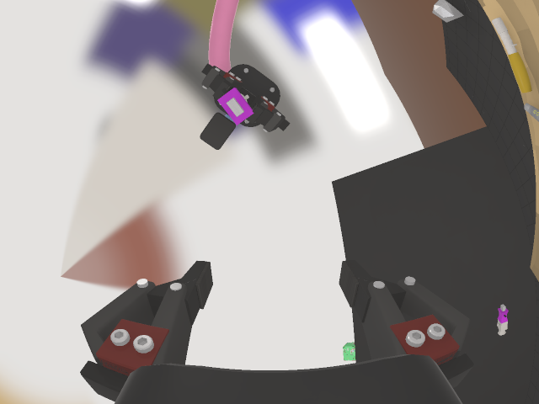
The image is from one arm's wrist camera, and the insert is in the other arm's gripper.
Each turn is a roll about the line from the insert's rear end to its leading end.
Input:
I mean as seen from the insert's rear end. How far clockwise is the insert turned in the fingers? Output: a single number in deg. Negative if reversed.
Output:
-17
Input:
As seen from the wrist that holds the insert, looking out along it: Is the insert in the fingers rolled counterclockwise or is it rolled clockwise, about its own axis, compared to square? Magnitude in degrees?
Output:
17 deg counterclockwise
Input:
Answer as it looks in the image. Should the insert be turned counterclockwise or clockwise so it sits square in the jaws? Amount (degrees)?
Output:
17 deg counterclockwise
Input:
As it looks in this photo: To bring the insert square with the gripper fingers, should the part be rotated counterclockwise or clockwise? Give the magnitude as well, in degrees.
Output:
17 deg counterclockwise
